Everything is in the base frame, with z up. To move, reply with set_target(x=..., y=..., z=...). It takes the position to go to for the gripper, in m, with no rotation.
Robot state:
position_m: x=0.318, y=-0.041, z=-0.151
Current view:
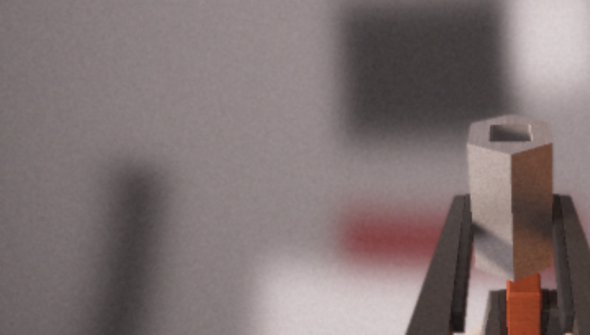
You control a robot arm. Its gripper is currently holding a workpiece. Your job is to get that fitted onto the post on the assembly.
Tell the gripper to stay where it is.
set_target(x=0.318, y=-0.041, z=-0.151)
